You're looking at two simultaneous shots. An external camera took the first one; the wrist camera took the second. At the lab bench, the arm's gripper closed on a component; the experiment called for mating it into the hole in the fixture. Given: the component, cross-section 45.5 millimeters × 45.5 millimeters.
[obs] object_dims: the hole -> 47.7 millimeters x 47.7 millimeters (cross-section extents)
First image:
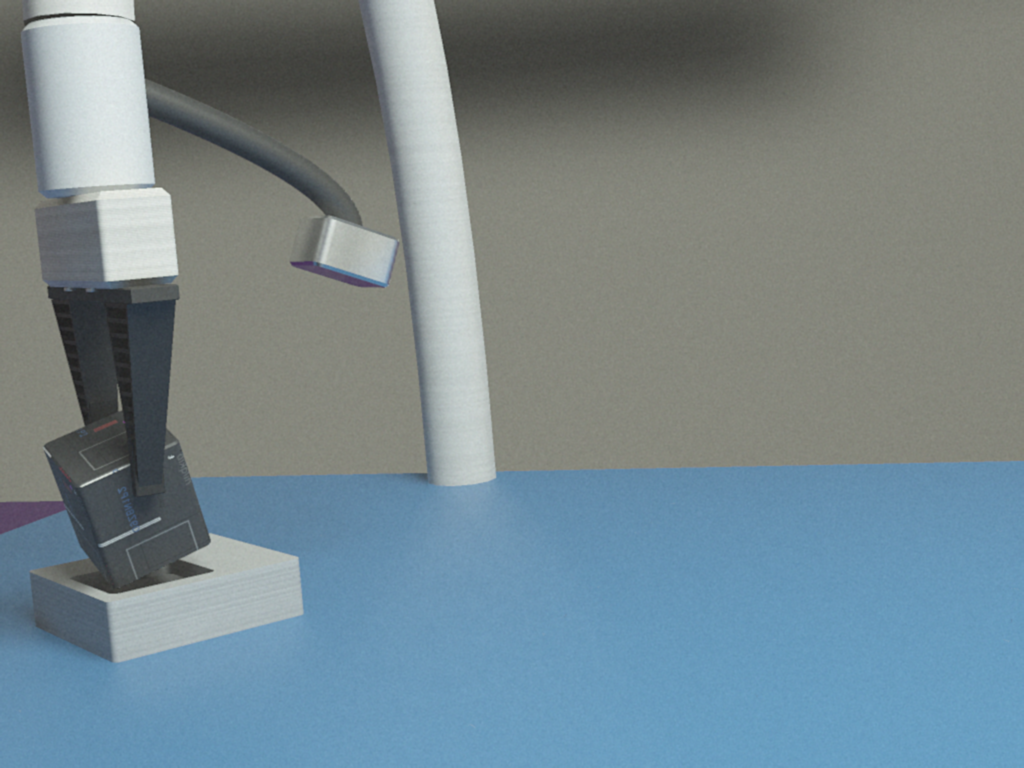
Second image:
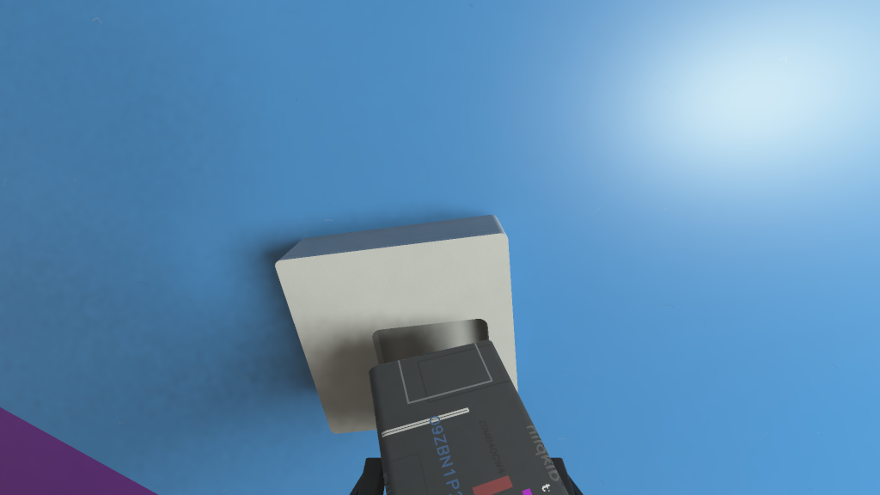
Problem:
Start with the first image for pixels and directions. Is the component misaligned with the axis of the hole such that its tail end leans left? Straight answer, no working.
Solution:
Yes
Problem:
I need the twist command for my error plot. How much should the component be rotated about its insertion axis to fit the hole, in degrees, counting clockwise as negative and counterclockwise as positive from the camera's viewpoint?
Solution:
7°
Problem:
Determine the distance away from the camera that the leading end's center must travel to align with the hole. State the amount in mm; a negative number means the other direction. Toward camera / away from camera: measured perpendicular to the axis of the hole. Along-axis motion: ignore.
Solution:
-2.5
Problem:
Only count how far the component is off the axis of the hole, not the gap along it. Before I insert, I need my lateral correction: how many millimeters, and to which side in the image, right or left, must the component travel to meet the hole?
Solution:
2.8 mm, left
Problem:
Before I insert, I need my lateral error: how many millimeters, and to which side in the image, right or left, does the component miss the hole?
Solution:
2.8 mm, right
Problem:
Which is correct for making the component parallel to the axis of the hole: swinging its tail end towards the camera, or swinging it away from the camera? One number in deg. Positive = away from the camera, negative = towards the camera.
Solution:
21
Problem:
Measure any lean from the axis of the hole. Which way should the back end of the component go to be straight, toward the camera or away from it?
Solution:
Away from the camera, by 21°.
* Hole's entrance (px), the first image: [141, 574]
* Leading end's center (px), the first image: [145, 544]
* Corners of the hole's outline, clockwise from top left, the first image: [67, 577], [168, 555], [217, 571], [112, 595]
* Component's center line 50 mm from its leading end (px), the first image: [111, 448]
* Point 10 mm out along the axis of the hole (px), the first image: [139, 551]
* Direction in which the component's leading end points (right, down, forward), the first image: [0.16, 0.85, 0.50]
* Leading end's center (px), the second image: [431, 386]
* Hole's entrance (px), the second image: [436, 371]
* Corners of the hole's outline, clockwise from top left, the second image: [370, 330], [487, 317], [495, 407], [391, 417]
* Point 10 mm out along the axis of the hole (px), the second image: [435, 388]
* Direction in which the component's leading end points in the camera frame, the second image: [-0.29, -0.59, 0.75]
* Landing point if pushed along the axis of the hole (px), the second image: [432, 364]
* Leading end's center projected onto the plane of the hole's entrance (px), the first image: [148, 572]
